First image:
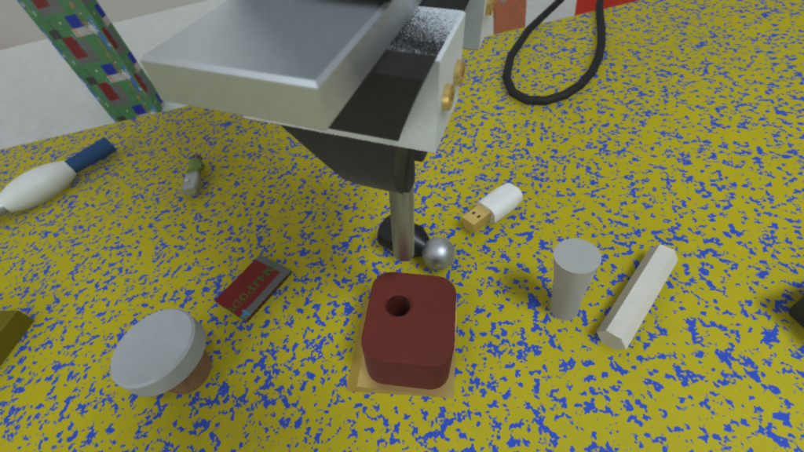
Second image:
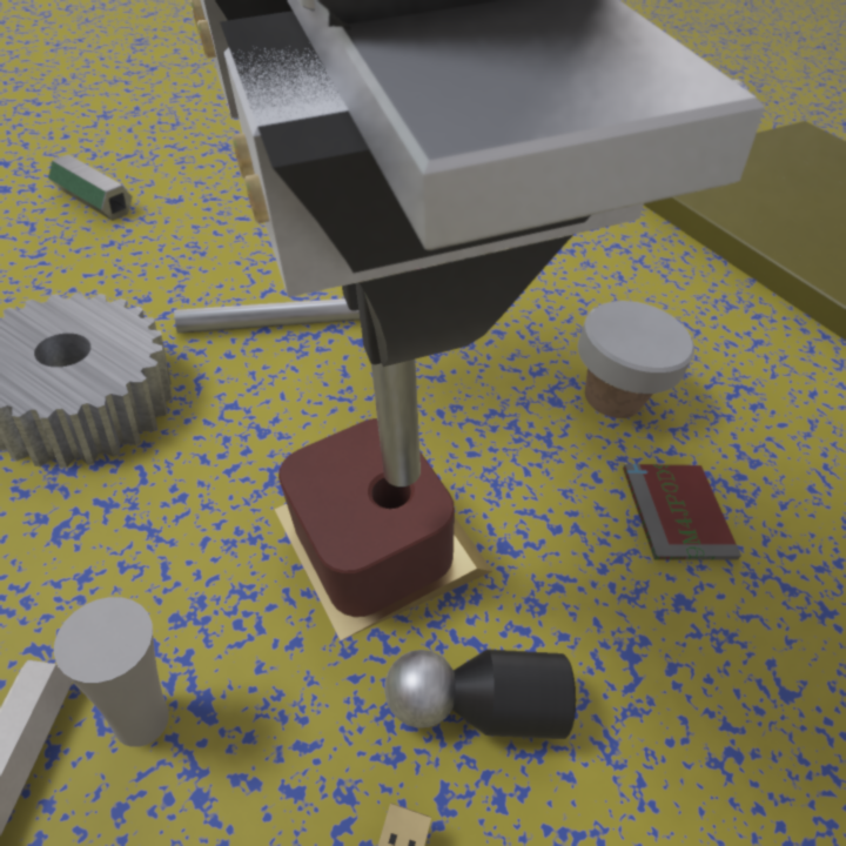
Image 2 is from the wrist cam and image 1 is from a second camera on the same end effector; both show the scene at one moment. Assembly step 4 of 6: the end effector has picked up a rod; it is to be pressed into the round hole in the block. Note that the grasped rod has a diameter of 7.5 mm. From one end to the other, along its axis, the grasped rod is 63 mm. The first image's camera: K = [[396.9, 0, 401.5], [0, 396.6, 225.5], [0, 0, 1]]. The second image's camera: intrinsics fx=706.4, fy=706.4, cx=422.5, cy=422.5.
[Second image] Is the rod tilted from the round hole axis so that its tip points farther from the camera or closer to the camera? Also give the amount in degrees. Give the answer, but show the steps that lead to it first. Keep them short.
Tip at [402, 471]
20 mm back along its center line: [396, 404]
If it were straight, that would be at [396, 405]
The difference has a component of 1.8 px farther from the camera
At about 4.25 px/mm, that's 1.8 / 4.25 = 0.4 mm
Its rear end leans asin(0.4 / 20) = 1° that way, so its tip points closer to the camera
Final answer: Closer, 1 deg
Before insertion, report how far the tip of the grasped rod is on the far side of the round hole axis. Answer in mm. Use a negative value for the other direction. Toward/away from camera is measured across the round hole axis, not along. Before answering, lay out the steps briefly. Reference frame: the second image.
The second image: tip at [402, 471], round hole at [391, 490]
The first image: tip at [403, 252], round hole at [398, 304]
Let g be the gap along the axis, d the offset away from the second image's camera, and s the offset to the right in the second image
s ≈ 2.7 mm
In the second image it looks 3.5 mm out along the axis: 0.56 g + 0.83 d - 0.01 s = 3.5
In the first image it looks 17.8 mm out along the axis: 0.51 g - 0.72 d + 0.47 s = 17.8
Solving: g = 19.7 mm, d = -9.0 mm
Final answer: -9.0
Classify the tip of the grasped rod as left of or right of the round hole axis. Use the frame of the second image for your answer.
Right
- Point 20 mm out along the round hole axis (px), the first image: [397, 273]
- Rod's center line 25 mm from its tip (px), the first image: [401, 204]
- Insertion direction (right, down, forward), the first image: [0.02, 0.66, 0.75]
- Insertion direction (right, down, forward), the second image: [0.02, 0.63, 0.77]
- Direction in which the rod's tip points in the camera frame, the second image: [0.03, 0.65, 0.76]
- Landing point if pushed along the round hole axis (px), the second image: [406, 523]
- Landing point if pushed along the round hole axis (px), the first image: [404, 283]
